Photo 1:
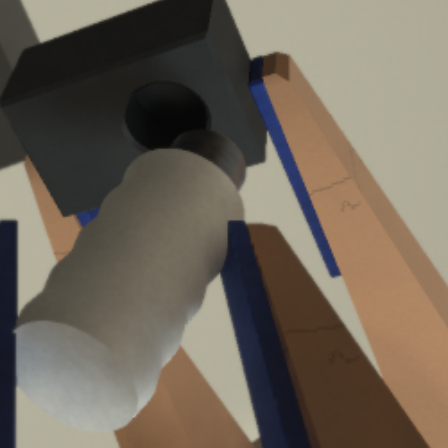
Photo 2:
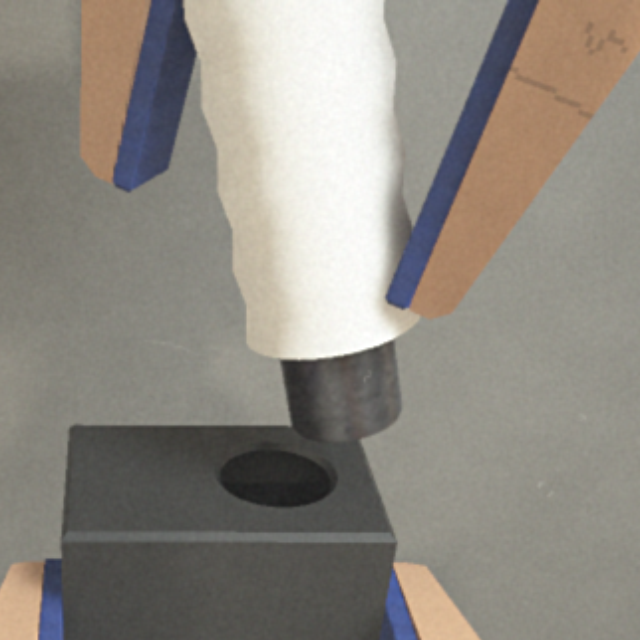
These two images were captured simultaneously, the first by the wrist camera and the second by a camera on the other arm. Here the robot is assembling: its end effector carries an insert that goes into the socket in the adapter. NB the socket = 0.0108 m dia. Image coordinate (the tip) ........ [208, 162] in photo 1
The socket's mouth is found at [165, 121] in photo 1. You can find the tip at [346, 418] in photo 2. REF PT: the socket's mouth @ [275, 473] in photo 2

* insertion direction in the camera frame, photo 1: [0.22, -0.58, 0.78]
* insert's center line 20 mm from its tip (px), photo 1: [146, 259]
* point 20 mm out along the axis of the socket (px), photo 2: [296, 277]
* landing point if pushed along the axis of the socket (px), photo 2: [336, 490]
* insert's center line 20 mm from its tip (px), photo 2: [314, 199]

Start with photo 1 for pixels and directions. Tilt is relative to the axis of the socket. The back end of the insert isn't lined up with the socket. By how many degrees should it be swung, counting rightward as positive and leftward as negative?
+15°

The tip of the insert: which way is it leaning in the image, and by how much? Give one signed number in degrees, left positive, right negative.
-15°

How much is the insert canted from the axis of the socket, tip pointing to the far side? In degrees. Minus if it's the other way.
-2

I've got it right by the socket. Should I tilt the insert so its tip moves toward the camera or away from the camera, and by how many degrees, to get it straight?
Tip away from the camera, 2°
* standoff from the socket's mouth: 8 mm
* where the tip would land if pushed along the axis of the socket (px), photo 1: [212, 128]

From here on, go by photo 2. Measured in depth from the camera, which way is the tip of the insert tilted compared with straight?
Toward the camera
